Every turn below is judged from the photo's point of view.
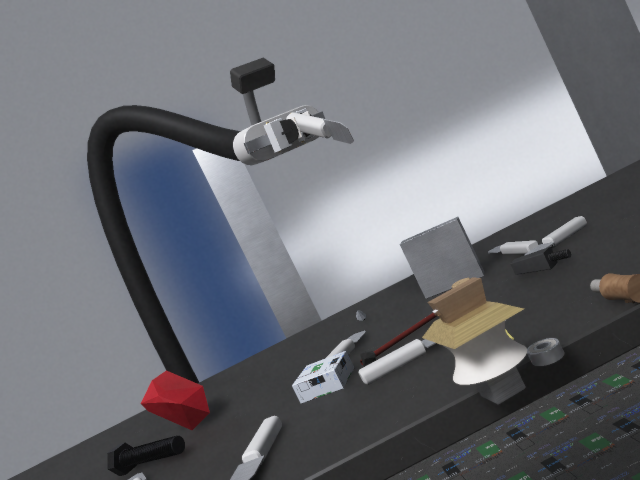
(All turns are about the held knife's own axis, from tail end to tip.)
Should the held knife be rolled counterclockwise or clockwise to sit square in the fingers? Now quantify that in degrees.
18° clockwise
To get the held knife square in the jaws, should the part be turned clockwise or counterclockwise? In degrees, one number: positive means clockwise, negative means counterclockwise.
18
